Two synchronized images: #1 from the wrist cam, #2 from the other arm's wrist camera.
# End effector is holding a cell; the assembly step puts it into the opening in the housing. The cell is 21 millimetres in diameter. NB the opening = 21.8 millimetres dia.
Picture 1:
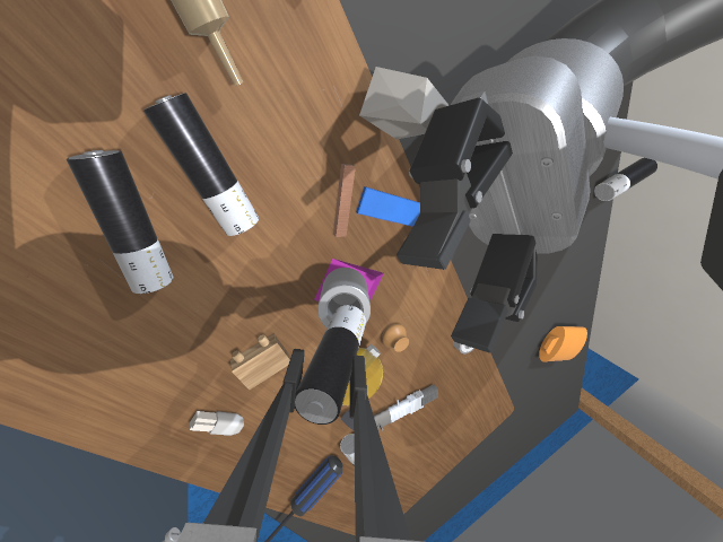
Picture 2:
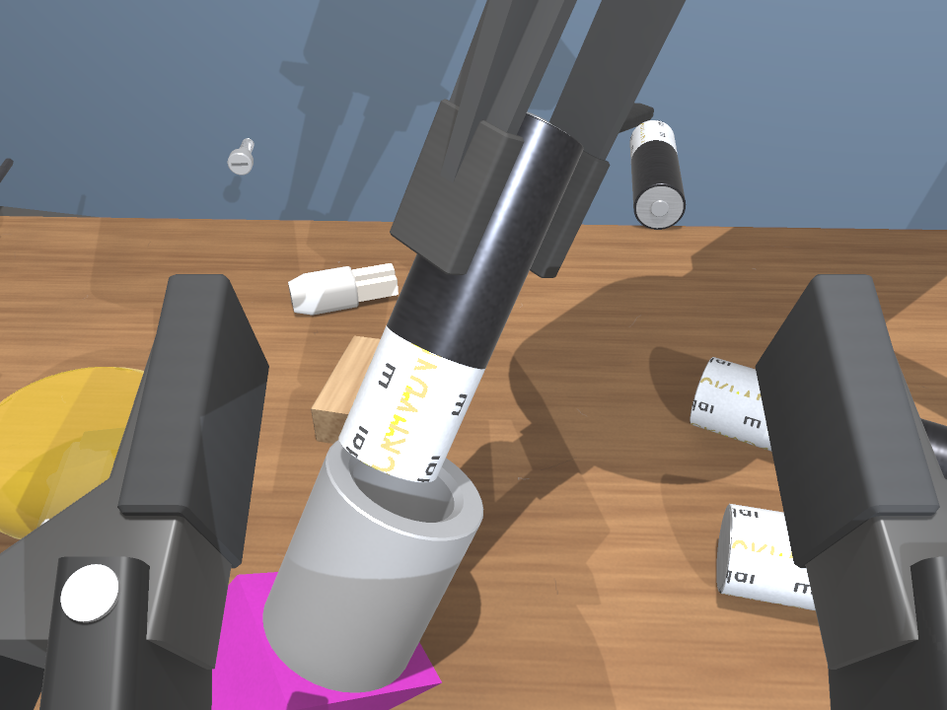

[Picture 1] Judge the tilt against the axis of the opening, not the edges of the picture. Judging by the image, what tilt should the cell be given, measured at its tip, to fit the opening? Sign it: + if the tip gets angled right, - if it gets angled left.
-12°

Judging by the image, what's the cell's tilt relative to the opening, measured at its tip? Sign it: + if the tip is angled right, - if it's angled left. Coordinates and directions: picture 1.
12°

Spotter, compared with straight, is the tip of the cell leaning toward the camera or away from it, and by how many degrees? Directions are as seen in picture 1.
Toward the camera, 7°

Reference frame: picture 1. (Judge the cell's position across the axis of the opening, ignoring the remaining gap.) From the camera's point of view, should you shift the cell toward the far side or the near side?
The near side

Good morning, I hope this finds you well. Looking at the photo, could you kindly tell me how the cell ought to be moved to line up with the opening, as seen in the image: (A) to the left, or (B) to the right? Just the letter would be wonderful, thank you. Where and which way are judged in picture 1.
A

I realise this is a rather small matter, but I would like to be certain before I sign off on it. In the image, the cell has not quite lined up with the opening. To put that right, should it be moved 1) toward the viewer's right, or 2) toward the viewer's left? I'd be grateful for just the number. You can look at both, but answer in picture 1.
2
